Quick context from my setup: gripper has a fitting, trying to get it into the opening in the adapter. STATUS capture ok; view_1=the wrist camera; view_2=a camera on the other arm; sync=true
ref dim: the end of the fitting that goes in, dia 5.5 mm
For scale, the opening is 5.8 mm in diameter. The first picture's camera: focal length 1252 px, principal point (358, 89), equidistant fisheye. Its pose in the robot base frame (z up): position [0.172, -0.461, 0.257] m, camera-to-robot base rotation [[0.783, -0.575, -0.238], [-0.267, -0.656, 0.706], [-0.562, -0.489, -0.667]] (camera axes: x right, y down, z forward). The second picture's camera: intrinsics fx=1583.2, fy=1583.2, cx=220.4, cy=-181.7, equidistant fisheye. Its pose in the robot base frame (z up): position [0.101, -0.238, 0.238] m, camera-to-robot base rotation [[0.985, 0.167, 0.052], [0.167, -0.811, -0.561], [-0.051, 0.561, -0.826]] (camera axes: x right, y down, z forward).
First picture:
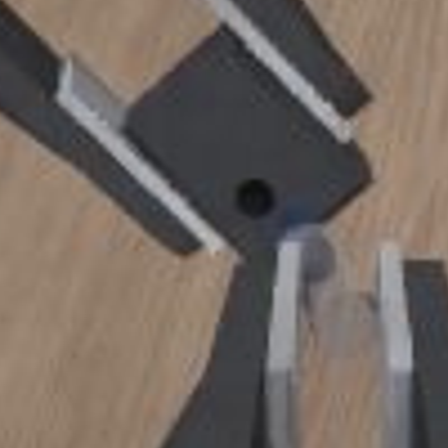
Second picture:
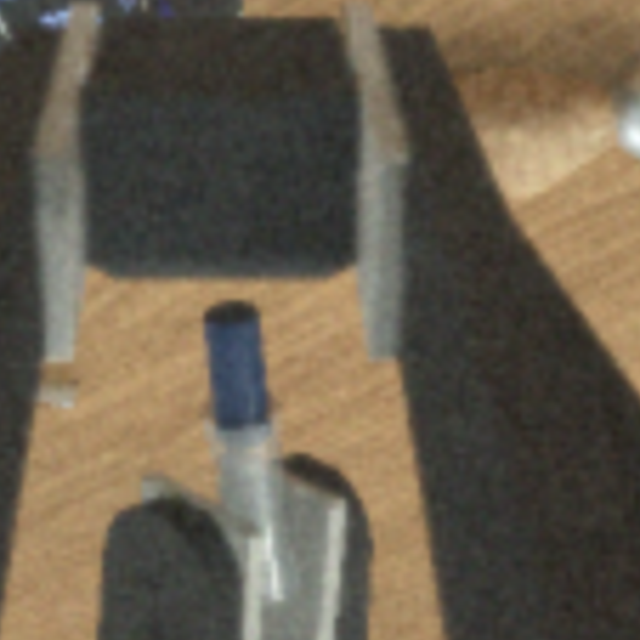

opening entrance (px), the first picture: (254, 199)
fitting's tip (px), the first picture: (295, 225)
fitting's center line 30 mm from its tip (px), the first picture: (342, 315)
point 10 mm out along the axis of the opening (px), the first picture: (255, 222)
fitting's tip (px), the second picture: (230, 313)
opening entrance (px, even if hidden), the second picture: (188, 212)
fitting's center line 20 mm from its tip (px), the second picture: (249, 485)
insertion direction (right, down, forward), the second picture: [0.00, -1.00, -0.08]
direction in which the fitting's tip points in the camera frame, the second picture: [-0.10, -0.98, -0.17]
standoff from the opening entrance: 11.4 mm
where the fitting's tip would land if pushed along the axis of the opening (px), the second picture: (231, 200)
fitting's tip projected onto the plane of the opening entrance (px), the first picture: (292, 198)

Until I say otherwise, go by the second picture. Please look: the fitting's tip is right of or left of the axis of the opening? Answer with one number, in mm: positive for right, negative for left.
3.9

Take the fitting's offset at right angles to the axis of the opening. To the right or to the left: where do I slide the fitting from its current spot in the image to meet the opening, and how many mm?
To the left, 3.9 mm

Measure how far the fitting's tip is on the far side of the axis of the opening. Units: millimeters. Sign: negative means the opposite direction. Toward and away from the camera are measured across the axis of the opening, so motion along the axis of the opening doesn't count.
3.4
